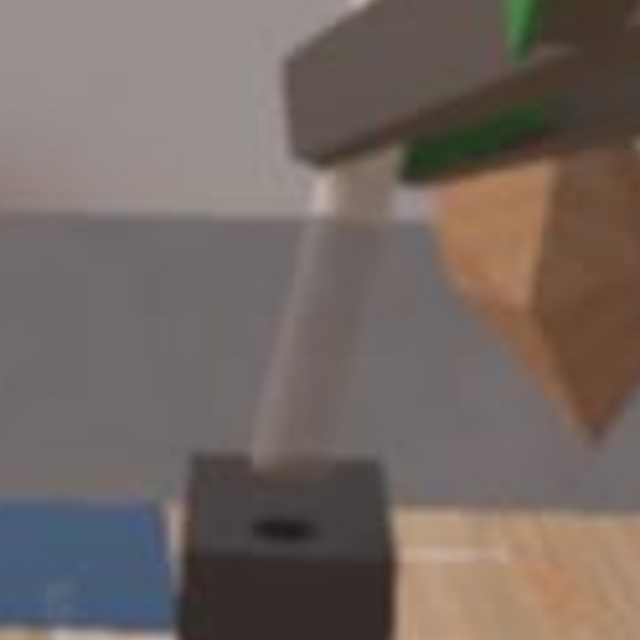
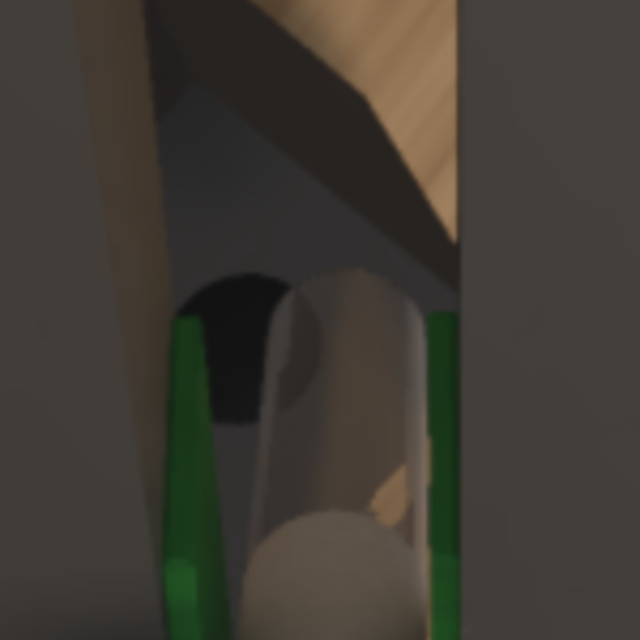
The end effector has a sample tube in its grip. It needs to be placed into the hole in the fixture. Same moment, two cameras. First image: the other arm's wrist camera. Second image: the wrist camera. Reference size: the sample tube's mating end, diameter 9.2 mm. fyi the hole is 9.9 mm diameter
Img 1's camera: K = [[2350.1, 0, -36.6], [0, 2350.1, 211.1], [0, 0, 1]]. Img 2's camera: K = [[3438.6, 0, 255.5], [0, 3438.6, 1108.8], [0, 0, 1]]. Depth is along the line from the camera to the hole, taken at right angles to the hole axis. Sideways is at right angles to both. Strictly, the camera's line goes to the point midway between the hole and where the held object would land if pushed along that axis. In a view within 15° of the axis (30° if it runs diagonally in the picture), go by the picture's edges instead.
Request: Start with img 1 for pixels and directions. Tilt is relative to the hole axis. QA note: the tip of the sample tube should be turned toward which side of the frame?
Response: Right
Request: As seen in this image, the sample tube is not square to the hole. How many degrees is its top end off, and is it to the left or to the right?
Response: 11 degrees, to the right
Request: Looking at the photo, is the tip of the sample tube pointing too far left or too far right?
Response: It's pointing too far left.
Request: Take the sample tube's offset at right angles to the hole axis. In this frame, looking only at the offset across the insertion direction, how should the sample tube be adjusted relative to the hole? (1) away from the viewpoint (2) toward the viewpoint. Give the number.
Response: 1
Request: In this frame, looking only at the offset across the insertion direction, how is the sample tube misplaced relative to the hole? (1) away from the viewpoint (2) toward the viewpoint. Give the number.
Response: 2
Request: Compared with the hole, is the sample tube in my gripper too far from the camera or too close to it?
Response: It's too close to the camera.
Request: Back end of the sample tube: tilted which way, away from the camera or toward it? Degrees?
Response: Away from the camera, 8°
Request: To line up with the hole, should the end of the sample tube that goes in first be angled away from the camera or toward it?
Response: away
